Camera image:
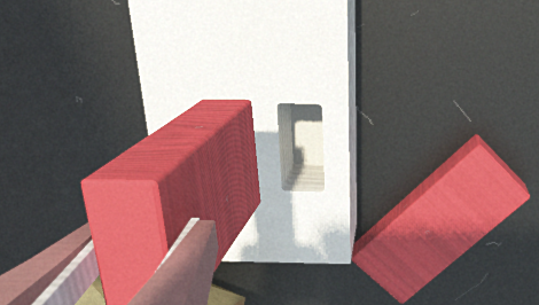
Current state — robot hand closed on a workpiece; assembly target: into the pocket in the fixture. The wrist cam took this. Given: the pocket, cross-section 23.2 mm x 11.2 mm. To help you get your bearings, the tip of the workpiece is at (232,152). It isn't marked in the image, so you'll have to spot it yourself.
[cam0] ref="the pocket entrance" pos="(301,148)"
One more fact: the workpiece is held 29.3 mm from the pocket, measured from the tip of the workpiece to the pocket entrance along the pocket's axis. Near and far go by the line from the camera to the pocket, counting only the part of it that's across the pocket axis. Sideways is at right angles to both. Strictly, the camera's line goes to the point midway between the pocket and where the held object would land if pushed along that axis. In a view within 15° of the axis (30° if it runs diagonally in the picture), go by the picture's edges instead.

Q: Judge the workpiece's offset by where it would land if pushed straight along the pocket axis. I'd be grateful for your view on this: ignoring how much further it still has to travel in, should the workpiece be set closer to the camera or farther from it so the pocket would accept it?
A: farther
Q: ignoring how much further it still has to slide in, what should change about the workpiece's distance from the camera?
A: make it farther
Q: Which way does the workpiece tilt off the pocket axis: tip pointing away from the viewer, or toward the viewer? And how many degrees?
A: away, 1°
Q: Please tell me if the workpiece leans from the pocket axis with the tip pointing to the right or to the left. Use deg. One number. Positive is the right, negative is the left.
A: 3
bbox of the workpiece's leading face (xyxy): [204, 101, 258, 200]
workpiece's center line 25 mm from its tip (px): (193,192)
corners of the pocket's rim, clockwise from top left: (276,103), (322,104), (324,191), (281,190)
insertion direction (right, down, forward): [0.00, -0.45, 0.89]
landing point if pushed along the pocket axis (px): (259,113)
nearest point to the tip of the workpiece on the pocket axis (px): (282,193)
